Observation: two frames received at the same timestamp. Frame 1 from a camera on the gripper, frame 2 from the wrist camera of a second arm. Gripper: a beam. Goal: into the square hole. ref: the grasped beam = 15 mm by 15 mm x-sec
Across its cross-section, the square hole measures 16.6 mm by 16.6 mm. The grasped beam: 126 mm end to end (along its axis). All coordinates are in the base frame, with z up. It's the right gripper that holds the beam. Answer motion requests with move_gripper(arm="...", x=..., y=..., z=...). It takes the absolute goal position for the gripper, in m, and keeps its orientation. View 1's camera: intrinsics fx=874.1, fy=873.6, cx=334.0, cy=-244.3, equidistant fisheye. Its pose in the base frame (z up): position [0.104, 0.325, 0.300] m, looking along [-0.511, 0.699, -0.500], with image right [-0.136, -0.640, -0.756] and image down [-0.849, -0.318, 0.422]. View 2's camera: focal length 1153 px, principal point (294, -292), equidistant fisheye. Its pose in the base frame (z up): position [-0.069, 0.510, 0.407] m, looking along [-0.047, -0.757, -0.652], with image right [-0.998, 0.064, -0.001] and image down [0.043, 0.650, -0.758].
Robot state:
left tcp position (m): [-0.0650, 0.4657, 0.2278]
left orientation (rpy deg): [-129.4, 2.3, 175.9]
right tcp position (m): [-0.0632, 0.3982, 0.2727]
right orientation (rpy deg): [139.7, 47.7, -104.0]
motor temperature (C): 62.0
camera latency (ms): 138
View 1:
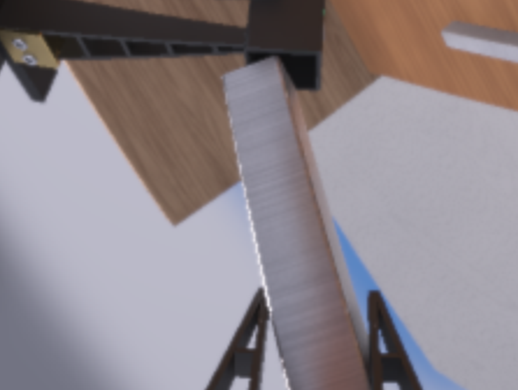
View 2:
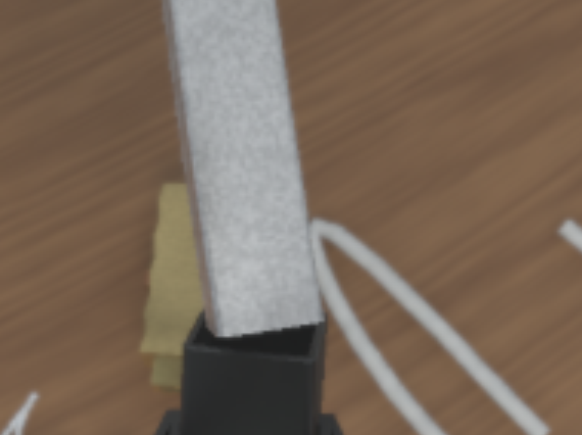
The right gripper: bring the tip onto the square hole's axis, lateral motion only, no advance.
move_gripper(arm="right", x=-0.0626, y=0.3942, z=0.2684)
